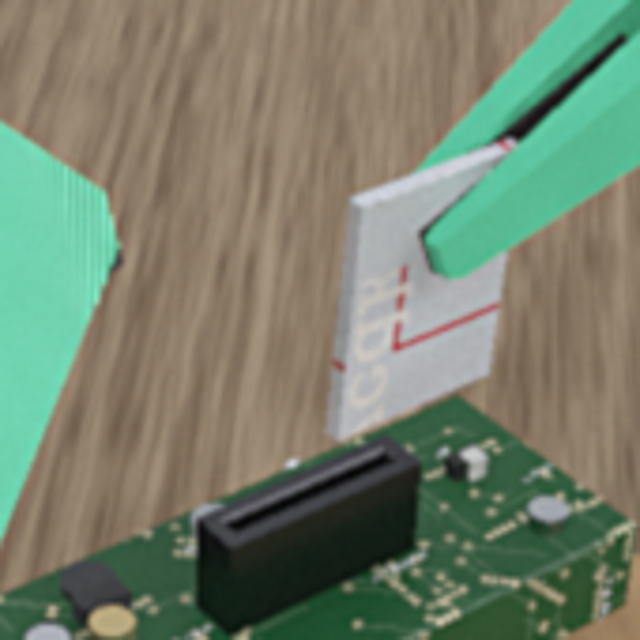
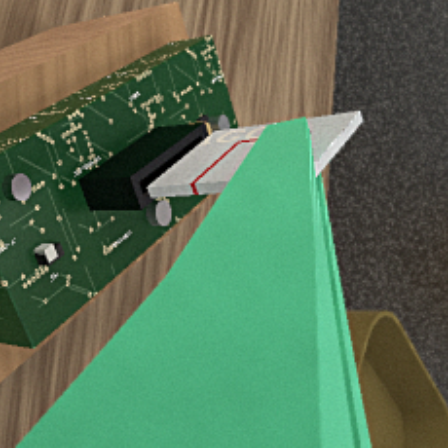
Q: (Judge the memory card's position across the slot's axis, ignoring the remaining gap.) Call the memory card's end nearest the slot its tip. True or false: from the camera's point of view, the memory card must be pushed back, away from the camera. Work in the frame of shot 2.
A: True
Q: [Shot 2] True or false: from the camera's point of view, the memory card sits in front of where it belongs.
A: True
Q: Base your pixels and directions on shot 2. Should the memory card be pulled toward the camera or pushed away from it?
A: pushed
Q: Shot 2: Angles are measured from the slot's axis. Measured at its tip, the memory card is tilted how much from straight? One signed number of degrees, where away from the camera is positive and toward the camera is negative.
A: +2°
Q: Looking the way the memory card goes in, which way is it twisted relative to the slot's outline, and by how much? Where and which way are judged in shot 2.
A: Counterclockwise, 2°
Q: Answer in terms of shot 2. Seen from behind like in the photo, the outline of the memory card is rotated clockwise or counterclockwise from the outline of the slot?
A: counterclockwise
